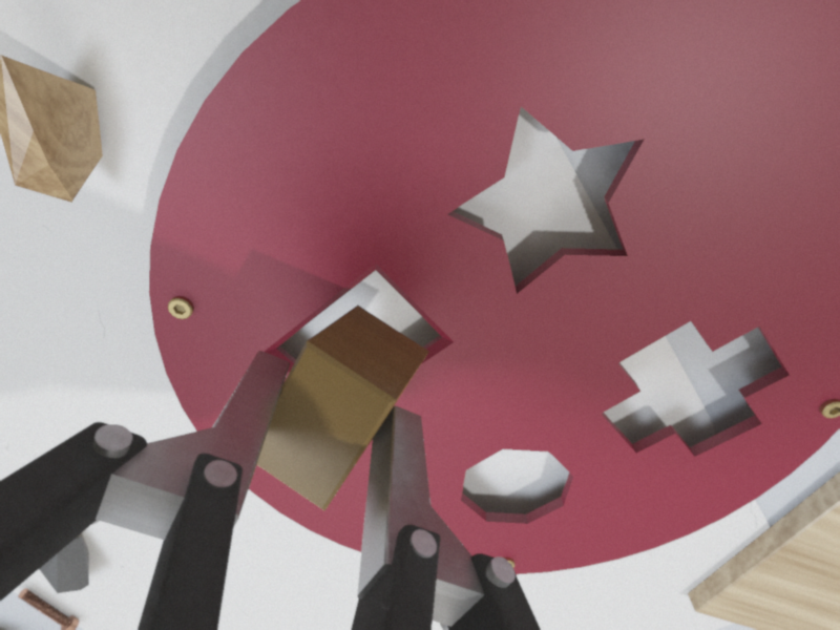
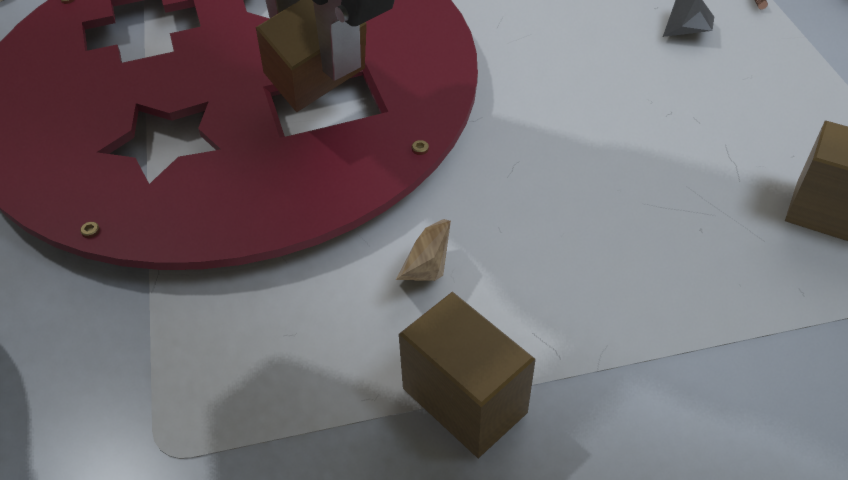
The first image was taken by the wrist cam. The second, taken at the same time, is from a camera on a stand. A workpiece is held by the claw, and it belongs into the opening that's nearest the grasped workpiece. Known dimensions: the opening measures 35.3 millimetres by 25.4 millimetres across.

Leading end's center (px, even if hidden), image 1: (364, 375)
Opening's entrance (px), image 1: (358, 347)
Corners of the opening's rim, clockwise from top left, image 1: (274, 352), (375, 274), (443, 341), (343, 409)
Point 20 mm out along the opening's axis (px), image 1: (349, 398)
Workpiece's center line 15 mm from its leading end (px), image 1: (341, 401)
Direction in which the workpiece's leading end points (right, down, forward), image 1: [0.23, -0.26, 0.94]
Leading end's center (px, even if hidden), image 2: (314, 71)
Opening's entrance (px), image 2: (324, 98)
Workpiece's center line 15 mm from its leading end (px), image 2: (312, 48)
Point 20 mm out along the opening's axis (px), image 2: (317, 53)
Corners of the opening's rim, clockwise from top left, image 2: (269, 88), (362, 67), (381, 109), (284, 132)
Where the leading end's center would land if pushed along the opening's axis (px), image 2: (318, 96)
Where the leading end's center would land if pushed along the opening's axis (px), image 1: (368, 347)
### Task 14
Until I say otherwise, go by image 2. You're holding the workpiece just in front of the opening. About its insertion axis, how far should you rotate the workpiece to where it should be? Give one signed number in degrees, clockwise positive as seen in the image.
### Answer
+21.1°
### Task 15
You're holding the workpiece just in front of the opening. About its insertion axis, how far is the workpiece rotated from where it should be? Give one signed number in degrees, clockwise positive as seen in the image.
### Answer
-21.1°
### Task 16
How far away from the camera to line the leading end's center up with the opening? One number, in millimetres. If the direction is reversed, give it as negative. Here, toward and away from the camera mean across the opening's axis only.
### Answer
-1.6
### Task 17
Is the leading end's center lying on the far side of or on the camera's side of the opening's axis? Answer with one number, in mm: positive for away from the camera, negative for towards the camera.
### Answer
+1.6
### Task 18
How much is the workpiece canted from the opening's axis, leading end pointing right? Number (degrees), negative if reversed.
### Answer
-2.6
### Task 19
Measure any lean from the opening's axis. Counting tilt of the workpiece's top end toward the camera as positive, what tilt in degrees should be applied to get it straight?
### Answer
-21.4°
